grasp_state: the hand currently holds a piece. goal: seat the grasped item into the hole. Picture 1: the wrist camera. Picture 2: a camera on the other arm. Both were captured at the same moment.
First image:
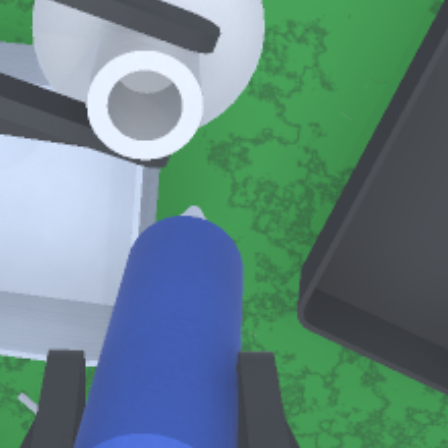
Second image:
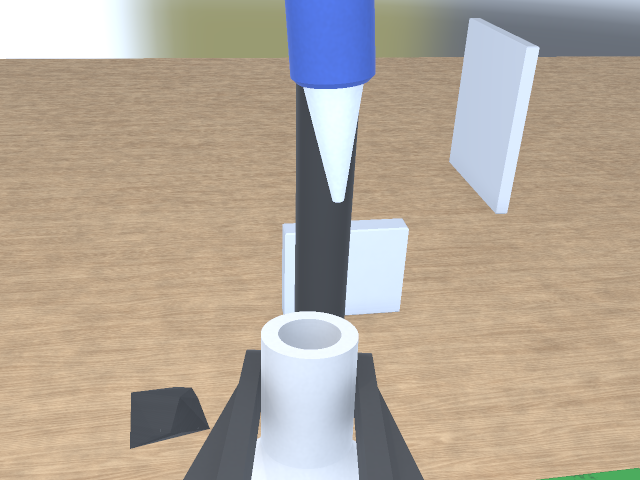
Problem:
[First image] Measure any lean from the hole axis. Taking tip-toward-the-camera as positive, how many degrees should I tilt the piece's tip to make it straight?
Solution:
7 degrees

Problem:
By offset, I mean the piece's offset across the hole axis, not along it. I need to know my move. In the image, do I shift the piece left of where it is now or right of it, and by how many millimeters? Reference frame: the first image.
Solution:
Left of it, 7 mm

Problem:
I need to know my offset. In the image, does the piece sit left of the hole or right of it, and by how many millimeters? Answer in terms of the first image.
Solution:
Right of it, 7 mm

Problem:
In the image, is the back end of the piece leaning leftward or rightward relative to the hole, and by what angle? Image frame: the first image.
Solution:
Leftward, 4°

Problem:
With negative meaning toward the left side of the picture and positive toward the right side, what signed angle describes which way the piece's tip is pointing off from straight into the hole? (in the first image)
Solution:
+4°

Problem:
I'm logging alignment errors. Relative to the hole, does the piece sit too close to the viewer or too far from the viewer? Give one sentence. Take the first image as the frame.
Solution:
It sits too far from the viewer.
